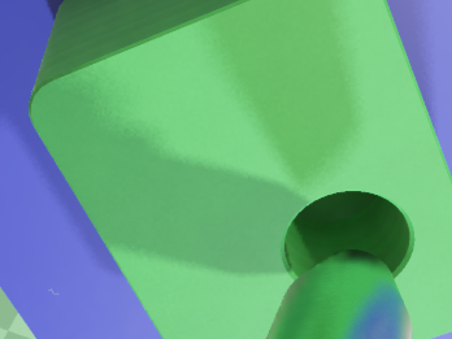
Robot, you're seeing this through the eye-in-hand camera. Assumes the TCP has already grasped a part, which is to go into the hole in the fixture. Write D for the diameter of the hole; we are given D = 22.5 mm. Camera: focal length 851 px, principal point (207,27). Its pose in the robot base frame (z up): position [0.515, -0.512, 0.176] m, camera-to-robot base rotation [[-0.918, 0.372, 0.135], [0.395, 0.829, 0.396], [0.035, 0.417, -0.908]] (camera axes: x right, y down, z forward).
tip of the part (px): (356,284)
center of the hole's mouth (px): (347,245)
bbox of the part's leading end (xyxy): [318, 249, 395, 318]
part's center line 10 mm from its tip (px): (347,317)
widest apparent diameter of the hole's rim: 127 px
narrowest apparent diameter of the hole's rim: 100 px
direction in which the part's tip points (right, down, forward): [0.31, -0.24, 0.92]
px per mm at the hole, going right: 5.7
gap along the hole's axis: 9.1 mm
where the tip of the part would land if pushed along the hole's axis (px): (346,248)
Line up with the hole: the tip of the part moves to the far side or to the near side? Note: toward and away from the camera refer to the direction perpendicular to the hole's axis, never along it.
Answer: near side
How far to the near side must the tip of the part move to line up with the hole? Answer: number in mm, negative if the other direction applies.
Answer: 0.7
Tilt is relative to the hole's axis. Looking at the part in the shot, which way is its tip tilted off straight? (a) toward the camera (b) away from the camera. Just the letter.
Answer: b
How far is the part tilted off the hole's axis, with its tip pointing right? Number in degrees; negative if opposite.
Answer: 16
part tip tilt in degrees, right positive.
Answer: 16
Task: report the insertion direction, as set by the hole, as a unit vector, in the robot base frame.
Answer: [0.00, 0.00, -1.00]
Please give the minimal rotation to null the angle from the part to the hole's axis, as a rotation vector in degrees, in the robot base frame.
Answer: [-17, -14, 0]
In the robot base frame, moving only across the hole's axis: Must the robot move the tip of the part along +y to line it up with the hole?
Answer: no
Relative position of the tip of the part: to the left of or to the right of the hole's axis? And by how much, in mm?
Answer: left, 0.4 mm
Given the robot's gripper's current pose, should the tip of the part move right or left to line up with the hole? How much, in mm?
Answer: right, 0.4 mm
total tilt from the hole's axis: 22 degrees
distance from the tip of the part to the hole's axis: 0.8 mm
